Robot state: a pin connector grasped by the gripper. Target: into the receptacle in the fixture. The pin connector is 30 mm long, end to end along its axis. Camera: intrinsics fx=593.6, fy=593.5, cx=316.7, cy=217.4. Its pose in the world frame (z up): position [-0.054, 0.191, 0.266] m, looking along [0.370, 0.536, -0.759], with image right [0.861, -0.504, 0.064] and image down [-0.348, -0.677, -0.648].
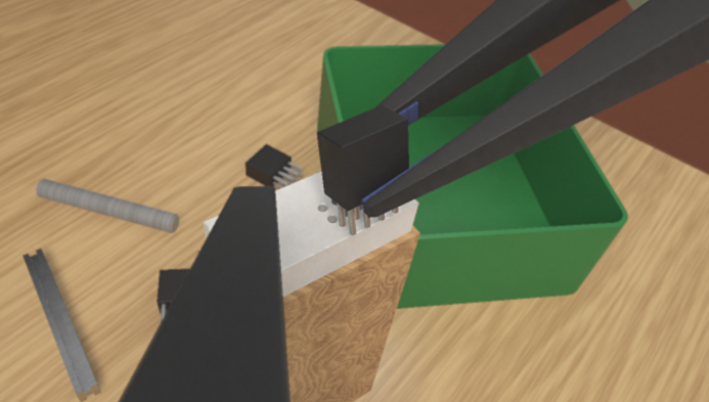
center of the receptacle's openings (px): (348, 203)
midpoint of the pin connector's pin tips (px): (369, 218)
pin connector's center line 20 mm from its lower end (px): (364, 158)
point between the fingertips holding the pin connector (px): (347, 186)
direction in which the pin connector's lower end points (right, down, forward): [0.11, 0.80, 0.59]
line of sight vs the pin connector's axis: 53°
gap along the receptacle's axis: 3.2 mm
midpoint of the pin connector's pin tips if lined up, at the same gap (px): (349, 196)
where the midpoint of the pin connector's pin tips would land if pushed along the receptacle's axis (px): (367, 225)
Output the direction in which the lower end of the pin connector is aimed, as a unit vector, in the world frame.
[0.04, -0.28, -0.96]
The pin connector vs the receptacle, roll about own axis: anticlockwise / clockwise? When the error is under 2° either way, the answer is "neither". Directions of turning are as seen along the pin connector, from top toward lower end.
neither
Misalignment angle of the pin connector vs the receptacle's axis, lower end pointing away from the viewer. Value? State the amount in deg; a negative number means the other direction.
-11
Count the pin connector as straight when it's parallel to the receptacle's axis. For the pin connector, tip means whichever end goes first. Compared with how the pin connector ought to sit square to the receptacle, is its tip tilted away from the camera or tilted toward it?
Toward it
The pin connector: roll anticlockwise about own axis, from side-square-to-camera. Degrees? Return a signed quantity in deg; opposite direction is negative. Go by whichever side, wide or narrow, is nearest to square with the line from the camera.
35
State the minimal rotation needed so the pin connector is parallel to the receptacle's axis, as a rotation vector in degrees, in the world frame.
[16, 2, 0]
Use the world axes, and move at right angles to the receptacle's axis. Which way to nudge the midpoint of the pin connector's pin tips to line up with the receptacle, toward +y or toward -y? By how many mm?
9.8 mm +y
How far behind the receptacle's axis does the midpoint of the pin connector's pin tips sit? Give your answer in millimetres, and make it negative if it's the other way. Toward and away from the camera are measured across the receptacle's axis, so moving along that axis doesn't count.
-7.1
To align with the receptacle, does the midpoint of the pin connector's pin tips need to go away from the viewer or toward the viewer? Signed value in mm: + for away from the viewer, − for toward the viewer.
7.1
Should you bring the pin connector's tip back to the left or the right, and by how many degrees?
The left, 12°
